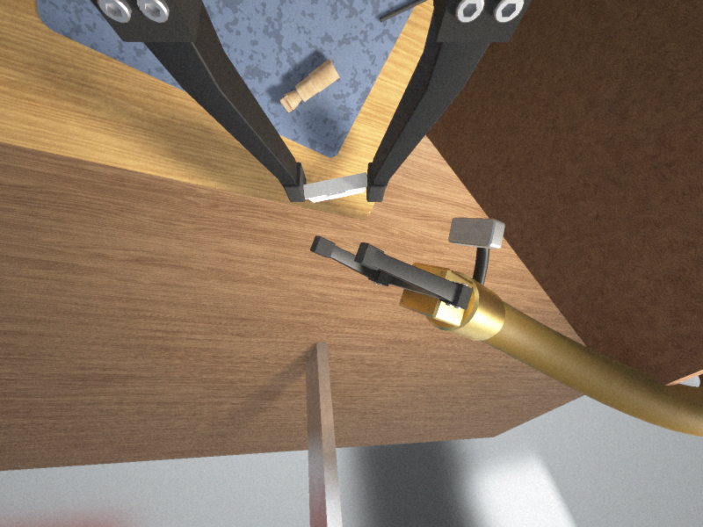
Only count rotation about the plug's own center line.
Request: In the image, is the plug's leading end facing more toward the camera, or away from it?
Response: Away

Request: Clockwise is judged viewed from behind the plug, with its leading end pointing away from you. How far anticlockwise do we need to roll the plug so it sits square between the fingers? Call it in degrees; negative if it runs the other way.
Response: -11
